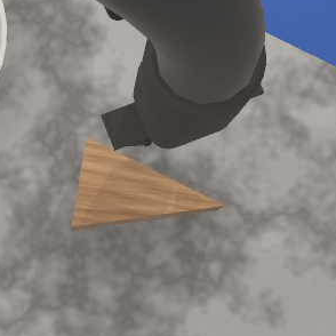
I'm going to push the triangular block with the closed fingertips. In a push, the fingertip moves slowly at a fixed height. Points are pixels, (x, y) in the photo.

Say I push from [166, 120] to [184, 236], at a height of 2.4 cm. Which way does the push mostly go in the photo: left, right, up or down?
down

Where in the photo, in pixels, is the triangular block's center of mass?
[126, 192]

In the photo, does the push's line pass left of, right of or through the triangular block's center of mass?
Right of it

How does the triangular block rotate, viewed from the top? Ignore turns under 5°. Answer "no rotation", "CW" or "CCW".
CW
